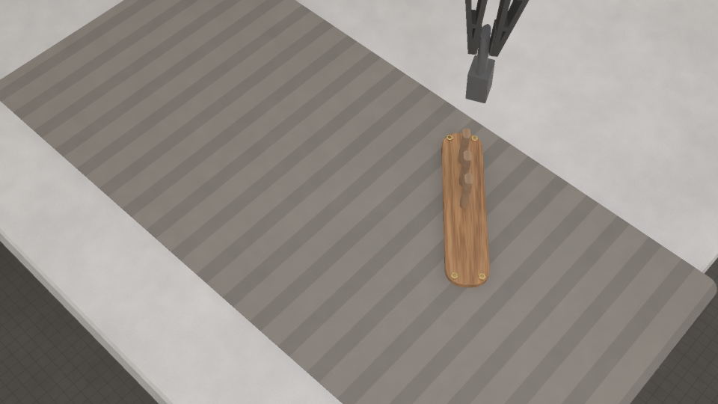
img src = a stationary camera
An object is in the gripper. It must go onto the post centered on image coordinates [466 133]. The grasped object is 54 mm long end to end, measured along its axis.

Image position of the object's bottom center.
(478, 91)
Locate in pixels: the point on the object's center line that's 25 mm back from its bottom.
(481, 64)
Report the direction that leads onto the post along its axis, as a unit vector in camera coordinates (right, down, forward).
[-0.01, 0.57, 0.82]
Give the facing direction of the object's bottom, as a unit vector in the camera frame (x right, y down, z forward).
[0.05, 0.51, 0.86]
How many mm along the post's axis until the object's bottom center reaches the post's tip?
58 mm
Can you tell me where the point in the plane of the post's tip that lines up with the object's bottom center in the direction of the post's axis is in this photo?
(468, 150)
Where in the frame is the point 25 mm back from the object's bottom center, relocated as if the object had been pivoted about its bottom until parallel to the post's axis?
(483, 62)
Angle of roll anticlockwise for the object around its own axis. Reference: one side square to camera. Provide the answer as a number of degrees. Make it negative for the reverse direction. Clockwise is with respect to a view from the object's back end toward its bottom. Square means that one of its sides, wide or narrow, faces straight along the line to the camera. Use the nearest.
-10
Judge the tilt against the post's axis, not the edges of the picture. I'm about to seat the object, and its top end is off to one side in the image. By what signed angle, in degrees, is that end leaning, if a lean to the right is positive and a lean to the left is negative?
-2°
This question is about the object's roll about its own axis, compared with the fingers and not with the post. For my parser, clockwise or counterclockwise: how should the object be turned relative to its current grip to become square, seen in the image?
counterclockwise
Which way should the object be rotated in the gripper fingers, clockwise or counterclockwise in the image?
Counterclockwise
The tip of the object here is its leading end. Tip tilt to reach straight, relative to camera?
5° toward the camera.
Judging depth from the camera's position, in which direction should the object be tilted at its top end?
Away from the camera's position
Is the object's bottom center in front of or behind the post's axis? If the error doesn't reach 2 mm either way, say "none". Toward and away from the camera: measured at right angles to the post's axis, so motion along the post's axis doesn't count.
In front
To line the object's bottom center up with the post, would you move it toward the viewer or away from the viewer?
Away
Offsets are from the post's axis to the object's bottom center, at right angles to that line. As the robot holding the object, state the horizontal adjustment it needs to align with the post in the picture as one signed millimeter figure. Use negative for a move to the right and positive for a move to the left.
+3 mm
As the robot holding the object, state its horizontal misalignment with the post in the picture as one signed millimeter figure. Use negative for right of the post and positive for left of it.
-3 mm
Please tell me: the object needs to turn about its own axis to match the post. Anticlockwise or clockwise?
Anticlockwise
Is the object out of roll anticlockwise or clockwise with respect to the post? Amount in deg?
Clockwise, 18°
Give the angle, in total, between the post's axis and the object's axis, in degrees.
5°
